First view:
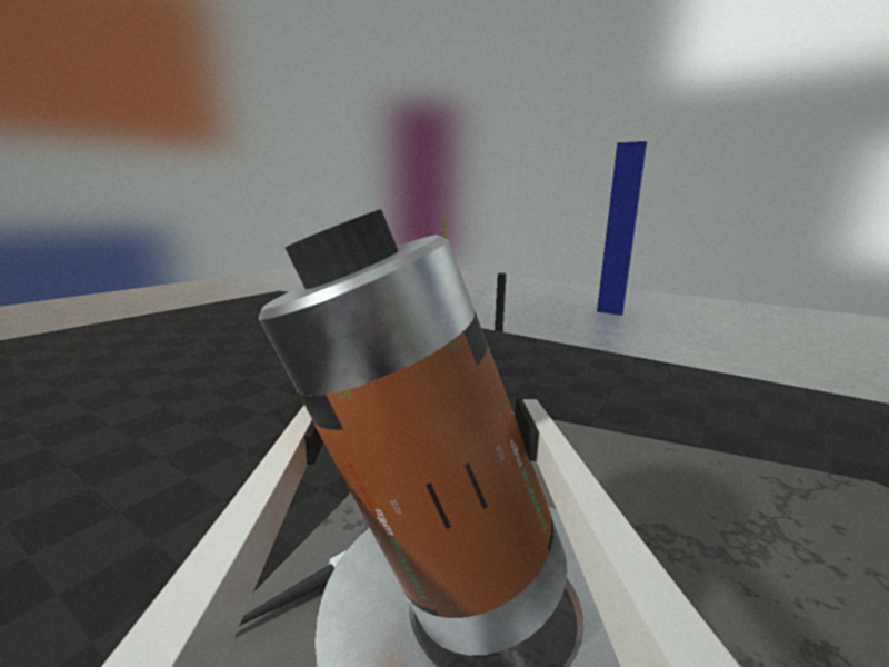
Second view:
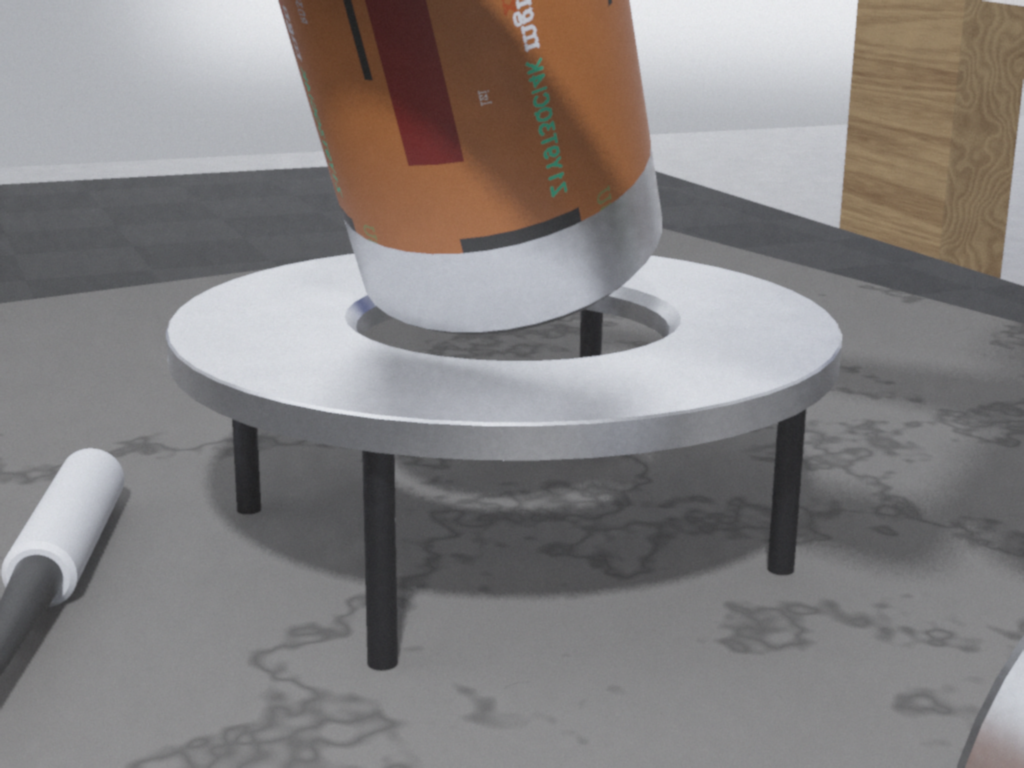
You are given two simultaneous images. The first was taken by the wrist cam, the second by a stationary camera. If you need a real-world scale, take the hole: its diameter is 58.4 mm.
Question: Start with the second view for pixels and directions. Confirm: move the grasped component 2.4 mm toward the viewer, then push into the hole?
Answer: Not yet. That move goes the wrong way. Tilt the grasped component's top 11 degrees to the right and 19 degrees away from the viewer, pivoting on its lower end. Shift the grasped component 2.4 mm away from the viewer. Then guide it straight in.

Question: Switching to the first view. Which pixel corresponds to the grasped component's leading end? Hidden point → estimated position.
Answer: (490, 576)

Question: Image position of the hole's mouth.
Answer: (494, 600)

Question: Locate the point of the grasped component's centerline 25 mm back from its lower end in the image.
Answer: (466, 522)

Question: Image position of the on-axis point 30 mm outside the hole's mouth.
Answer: (498, 532)

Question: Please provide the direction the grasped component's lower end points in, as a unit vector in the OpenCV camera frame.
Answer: [0.36, 0.89, 0.28]

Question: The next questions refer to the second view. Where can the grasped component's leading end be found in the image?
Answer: (512, 252)

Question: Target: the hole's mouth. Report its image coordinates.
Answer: (512, 313)

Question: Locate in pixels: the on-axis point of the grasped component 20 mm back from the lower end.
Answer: (490, 155)

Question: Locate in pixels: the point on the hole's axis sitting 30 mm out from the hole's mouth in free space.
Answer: (514, 151)

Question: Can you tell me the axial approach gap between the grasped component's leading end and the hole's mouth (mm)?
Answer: 12.1 mm

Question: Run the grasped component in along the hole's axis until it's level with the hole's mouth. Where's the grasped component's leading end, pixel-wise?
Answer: (511, 316)

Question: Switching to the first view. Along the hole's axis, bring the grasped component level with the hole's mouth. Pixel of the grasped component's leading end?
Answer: (488, 603)
